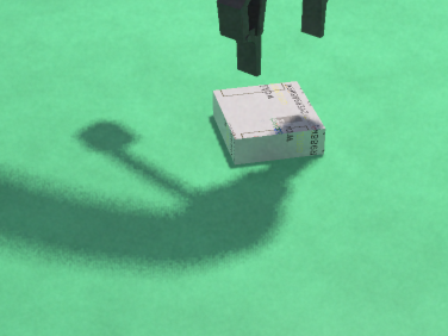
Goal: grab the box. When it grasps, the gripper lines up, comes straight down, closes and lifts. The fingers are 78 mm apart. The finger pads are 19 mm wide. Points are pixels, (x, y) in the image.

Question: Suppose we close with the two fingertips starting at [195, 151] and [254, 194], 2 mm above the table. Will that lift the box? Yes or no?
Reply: No
